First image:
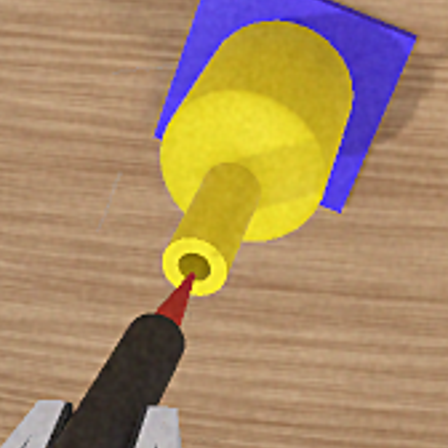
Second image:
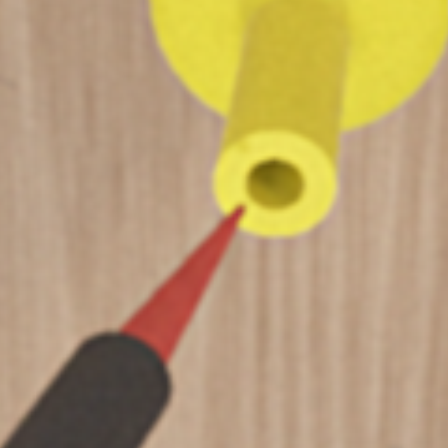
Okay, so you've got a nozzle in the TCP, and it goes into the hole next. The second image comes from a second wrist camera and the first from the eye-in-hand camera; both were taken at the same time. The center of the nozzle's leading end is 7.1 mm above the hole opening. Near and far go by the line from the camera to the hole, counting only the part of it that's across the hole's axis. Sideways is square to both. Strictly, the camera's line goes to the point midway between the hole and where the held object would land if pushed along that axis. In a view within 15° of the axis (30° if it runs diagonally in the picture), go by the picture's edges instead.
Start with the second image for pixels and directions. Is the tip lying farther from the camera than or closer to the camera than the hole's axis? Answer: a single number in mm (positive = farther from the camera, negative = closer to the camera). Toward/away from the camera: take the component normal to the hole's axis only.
-1.2
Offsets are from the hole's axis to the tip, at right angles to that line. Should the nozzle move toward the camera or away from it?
away
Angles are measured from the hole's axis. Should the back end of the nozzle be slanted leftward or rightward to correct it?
It should be slanted rightward.
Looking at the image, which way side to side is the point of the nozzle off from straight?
Right
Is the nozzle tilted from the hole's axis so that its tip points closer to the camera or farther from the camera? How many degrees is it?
farther, 2°
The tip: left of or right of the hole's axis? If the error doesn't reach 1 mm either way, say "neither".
left
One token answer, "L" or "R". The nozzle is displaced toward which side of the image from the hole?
L
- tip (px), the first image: (192, 275)
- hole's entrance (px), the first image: (194, 267)
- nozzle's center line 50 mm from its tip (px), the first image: (129, 388)
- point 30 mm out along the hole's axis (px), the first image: (150, 360)
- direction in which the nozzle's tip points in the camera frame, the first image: [0.00, -0.09, 1.00]
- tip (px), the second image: (241, 207)
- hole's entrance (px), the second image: (275, 184)
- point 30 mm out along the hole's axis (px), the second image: (248, 361)
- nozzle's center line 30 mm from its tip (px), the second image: (129, 367)
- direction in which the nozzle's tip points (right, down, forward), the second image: [0.19, -0.27, 0.94]
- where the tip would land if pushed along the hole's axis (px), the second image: (248, 170)
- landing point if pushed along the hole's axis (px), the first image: (201, 255)
